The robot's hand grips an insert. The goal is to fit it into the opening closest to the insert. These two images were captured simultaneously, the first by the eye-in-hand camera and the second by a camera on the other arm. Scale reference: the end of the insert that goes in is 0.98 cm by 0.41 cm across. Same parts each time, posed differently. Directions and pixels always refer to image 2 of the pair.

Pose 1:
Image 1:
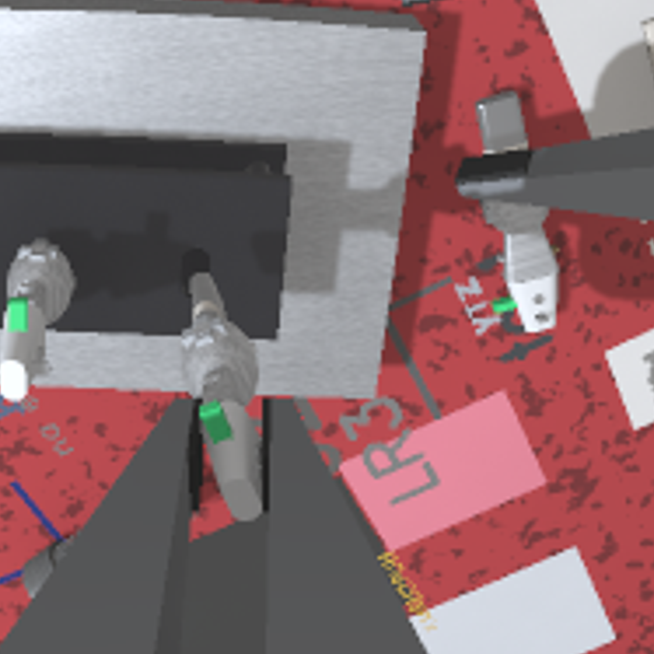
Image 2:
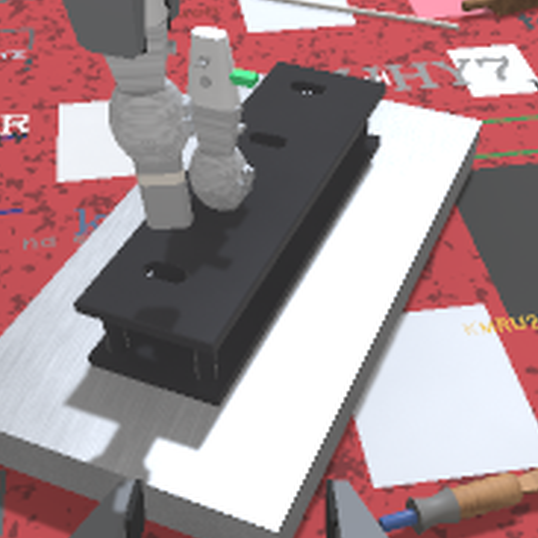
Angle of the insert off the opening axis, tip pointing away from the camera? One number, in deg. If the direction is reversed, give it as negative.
4
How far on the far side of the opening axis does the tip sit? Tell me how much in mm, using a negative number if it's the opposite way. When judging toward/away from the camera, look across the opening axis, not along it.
-4
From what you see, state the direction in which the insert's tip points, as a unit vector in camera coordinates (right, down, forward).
[0.05, 0.55, 0.83]

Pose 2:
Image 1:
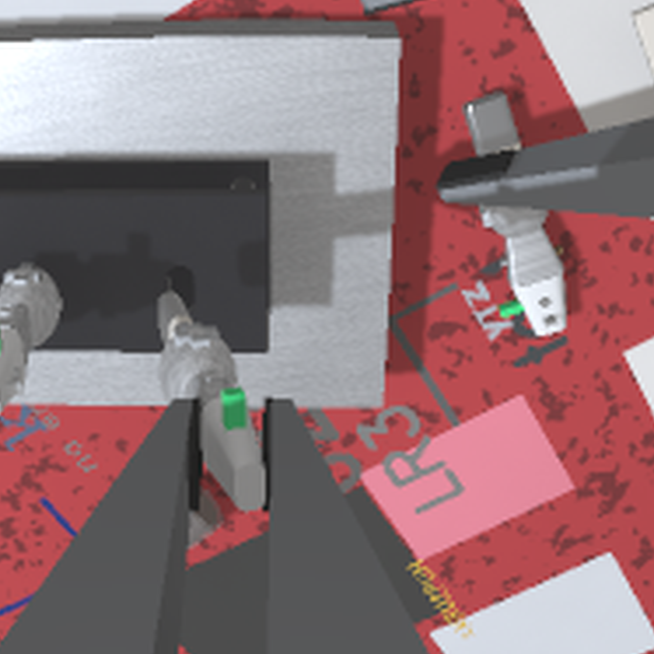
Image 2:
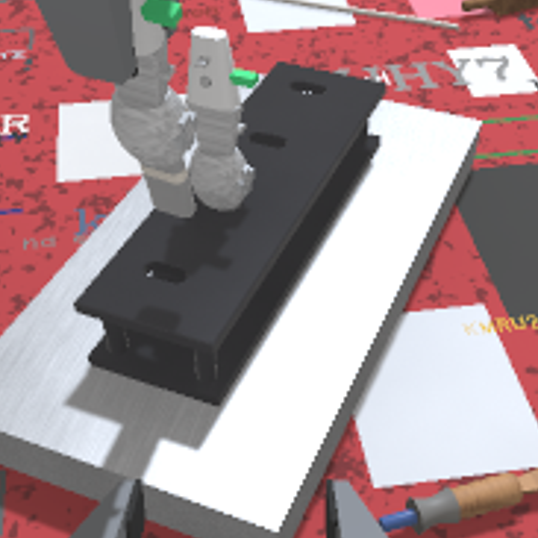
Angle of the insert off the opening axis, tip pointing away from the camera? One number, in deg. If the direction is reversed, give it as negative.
16
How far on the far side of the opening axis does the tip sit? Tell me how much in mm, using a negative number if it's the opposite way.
-3
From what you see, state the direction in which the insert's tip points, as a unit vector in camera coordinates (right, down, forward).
[0.06, 0.35, 0.93]

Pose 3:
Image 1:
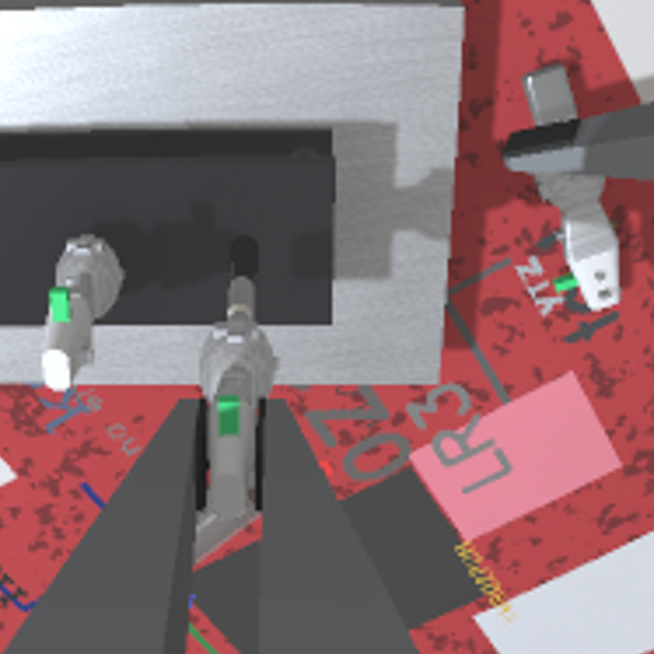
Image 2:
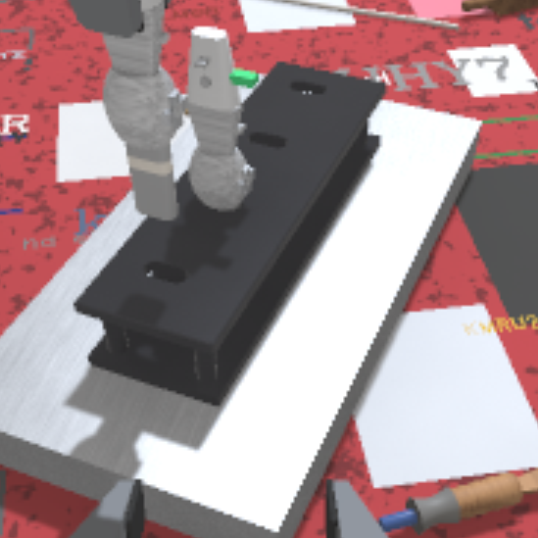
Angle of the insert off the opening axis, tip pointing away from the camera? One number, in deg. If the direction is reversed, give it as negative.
0
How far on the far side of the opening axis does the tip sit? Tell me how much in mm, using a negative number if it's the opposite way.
0
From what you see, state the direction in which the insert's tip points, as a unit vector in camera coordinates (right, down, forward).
[0.01, 0.61, 0.79]

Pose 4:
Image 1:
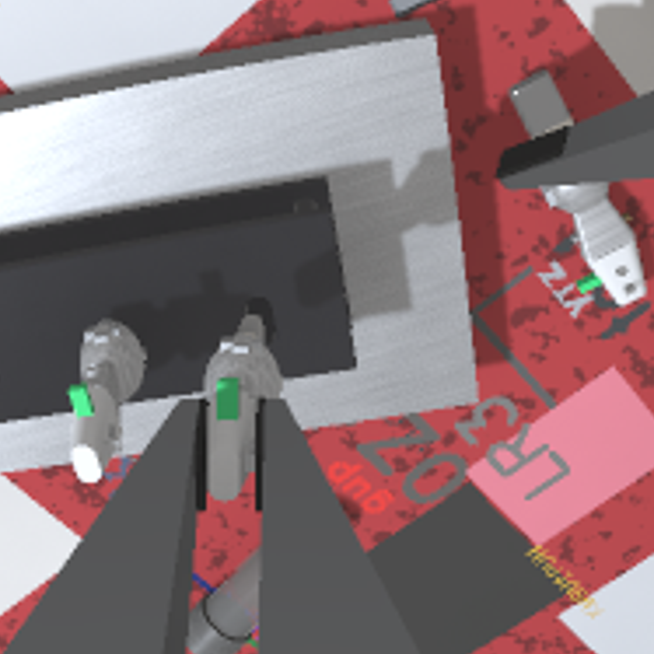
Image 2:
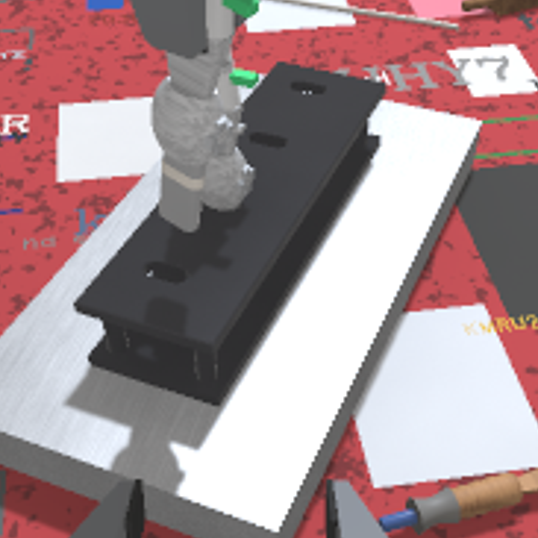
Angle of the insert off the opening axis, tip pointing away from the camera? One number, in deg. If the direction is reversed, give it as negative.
6
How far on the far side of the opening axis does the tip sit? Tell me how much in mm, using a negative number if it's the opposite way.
-2
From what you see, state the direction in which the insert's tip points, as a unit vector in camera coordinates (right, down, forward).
[-0.17, 0.54, 0.82]
